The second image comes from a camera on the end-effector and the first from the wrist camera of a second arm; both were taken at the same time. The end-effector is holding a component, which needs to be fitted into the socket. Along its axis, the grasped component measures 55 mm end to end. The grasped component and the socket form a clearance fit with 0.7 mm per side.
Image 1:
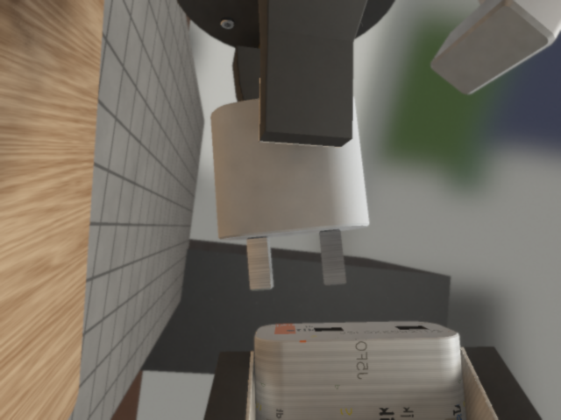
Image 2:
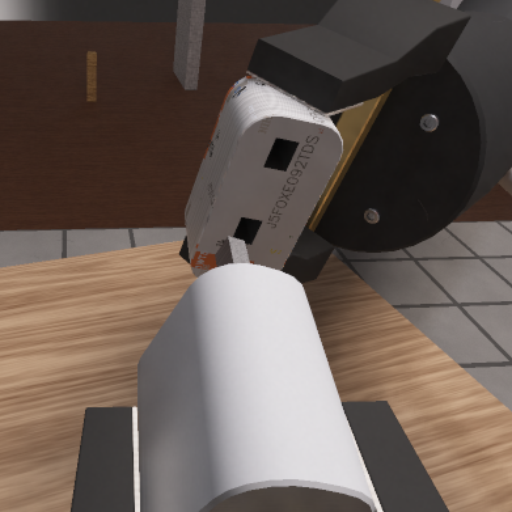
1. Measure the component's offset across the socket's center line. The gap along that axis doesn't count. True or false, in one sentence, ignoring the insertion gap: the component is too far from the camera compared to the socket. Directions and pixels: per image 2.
True, it is too far from the camera.

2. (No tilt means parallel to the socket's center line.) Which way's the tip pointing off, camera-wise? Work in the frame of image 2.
Toward the camera.

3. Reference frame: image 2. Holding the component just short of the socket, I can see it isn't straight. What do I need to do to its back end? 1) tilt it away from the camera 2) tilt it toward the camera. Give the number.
2

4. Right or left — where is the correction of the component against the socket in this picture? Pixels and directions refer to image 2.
Right

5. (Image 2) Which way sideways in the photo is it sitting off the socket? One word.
left

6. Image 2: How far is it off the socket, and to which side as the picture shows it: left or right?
17 mm to the left

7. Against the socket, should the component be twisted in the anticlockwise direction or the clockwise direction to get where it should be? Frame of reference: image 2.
anticlockwise

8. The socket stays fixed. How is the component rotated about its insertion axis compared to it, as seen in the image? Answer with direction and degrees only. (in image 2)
clockwise 9 degrees

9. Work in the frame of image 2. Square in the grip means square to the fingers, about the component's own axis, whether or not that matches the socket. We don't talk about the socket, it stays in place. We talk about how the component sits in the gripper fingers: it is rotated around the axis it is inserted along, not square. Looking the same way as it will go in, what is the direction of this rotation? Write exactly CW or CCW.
CW
